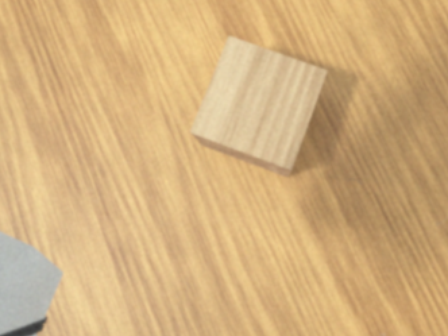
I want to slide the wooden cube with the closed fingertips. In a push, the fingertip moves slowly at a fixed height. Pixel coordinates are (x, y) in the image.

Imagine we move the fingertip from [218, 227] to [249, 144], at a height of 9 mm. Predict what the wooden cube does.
It slides along with almost no turn.
